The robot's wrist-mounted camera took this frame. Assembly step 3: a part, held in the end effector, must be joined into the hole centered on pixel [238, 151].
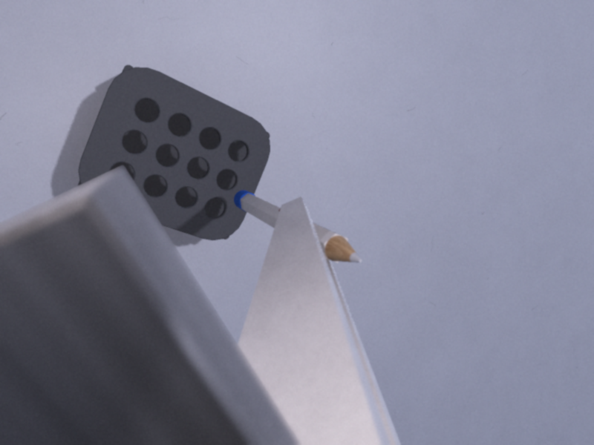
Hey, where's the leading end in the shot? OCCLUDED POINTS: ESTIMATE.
(242, 199)
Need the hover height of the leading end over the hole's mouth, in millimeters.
18.2
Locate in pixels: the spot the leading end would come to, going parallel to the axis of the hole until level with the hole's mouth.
(232, 194)
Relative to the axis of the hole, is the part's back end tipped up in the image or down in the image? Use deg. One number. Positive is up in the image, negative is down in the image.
0
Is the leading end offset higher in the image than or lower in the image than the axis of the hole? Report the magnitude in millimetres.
23.3 mm lower
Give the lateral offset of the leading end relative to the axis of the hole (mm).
23.7
